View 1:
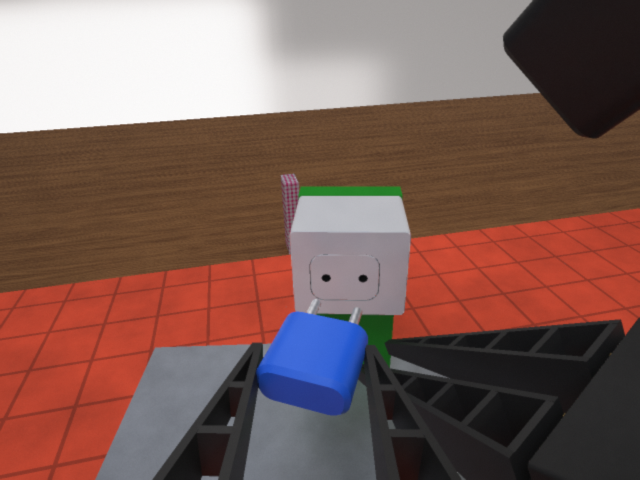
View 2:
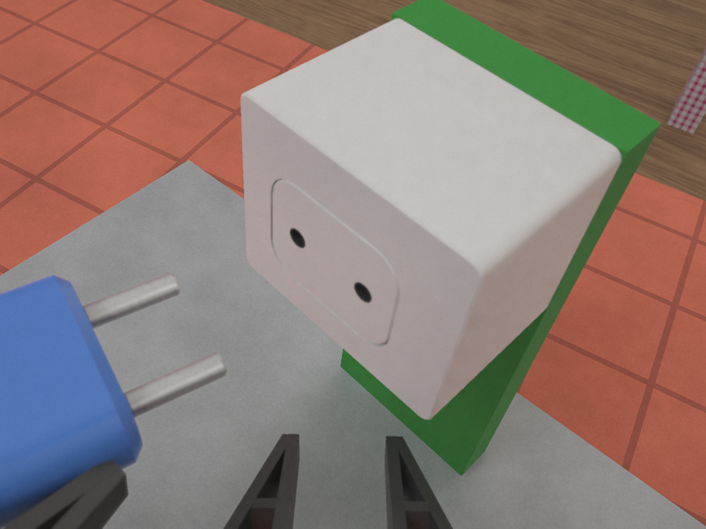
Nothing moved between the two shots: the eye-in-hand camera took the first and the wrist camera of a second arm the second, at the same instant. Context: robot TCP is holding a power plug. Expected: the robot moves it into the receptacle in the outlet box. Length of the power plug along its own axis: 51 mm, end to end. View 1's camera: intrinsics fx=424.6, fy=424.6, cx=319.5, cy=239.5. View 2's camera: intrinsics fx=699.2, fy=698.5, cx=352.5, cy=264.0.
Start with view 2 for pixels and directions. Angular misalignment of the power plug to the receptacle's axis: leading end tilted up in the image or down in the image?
down
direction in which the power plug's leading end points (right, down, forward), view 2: [0.84, -0.36, 0.41]
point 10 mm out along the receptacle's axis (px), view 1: [344, 289]
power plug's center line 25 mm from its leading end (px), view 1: [321, 343]
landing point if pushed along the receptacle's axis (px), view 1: [338, 269]
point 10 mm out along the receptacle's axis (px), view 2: [292, 290]

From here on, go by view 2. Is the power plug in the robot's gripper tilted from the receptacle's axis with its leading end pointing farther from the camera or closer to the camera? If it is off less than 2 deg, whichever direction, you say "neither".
closer

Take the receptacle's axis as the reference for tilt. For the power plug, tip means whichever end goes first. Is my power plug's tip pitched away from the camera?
No.
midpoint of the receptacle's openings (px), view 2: [329, 264]
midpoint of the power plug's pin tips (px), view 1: [337, 306]

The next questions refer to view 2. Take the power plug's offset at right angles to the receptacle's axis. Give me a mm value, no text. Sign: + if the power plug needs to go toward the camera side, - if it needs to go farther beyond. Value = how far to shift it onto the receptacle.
-3.0

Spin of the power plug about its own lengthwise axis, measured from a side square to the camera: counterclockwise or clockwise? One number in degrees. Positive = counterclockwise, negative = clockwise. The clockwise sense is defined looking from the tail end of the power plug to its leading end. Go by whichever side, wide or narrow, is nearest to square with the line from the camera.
32
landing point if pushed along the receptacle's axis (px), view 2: [320, 239]
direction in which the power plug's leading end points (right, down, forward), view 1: [0.29, -0.47, 0.83]
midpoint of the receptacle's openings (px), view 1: [344, 278]
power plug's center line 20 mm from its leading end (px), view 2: [86, 368]
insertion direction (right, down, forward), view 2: [0.70, -0.50, 0.51]
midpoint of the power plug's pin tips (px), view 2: [198, 321]

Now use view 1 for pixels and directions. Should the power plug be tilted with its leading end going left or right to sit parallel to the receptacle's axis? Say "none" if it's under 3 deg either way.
left
